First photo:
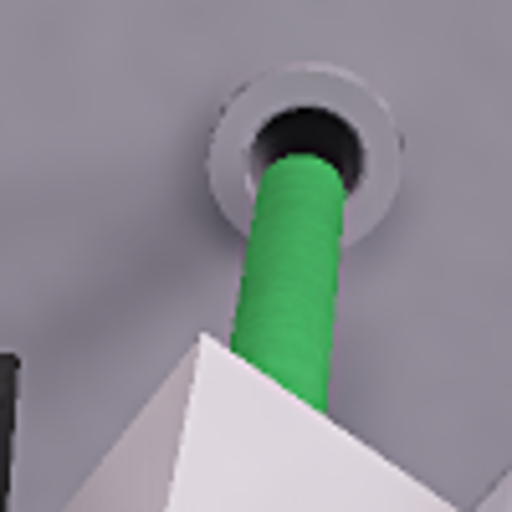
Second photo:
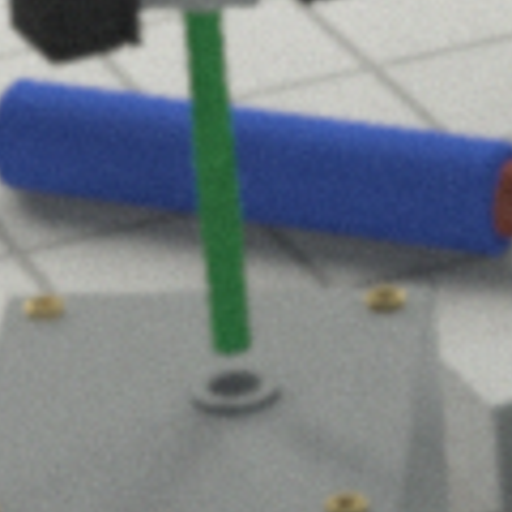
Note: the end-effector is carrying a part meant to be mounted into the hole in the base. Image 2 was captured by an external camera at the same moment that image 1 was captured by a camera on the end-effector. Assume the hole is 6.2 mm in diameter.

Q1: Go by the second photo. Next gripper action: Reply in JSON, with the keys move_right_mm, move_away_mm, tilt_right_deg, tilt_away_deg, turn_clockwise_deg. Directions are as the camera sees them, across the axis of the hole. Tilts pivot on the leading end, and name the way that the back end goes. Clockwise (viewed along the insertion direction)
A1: {"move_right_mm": -0.1, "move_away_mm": 0.2, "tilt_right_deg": 0, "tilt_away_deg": 0, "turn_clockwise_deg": 0}
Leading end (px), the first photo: (300, 197)
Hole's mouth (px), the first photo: (304, 164)
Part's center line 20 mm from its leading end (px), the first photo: (281, 340)
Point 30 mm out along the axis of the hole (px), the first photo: (279, 379)
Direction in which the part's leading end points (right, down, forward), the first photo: [0.12, -0.47, 0.87]
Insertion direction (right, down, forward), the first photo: [0.12, -0.47, 0.87]
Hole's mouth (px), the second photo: (234, 383)
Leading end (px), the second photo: (231, 346)
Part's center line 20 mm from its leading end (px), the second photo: (217, 186)
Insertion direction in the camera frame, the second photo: [0.07, 0.94, 0.33]
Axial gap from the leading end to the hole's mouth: 4.8 mm
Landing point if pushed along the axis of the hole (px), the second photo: (235, 384)
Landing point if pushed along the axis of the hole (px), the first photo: (304, 168)
